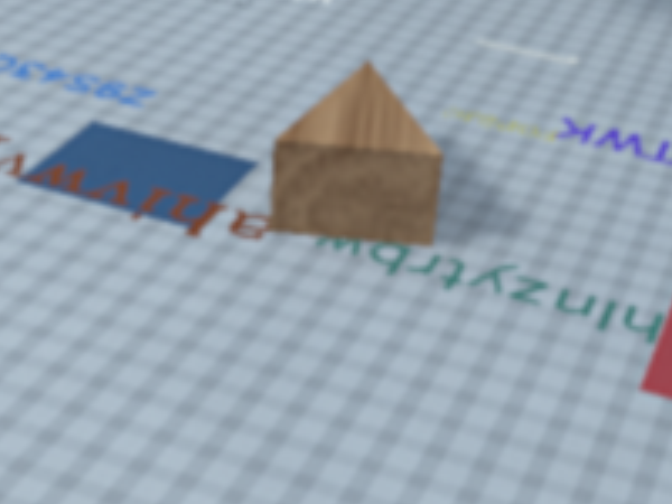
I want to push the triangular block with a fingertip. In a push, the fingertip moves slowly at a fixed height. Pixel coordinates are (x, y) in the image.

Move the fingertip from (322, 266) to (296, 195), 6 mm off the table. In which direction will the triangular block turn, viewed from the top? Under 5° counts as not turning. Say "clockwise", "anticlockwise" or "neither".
clockwise

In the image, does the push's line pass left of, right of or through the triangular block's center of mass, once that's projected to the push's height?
Left of it

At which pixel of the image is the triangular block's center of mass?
(358, 161)

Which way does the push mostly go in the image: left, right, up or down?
up
